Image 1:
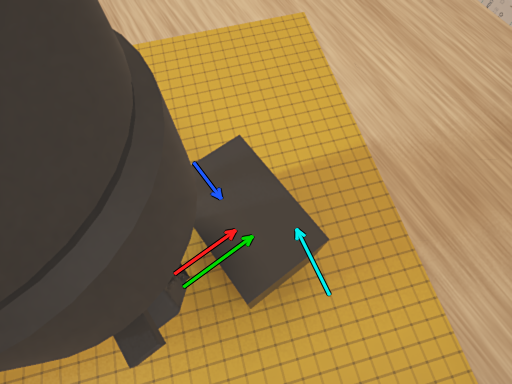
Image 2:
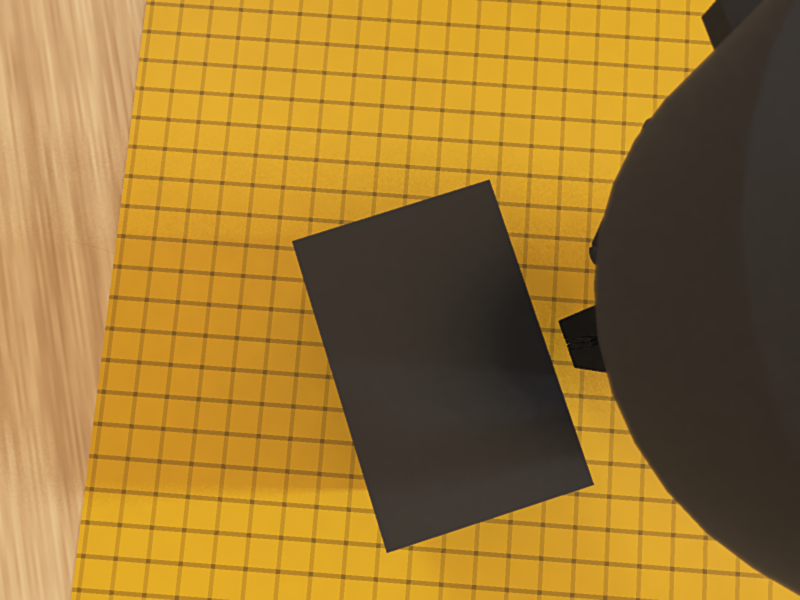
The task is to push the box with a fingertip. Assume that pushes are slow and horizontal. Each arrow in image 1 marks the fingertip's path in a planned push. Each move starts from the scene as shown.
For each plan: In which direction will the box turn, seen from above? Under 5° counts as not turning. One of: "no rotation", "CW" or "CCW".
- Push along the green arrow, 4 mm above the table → no rotation
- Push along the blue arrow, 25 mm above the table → no rotation
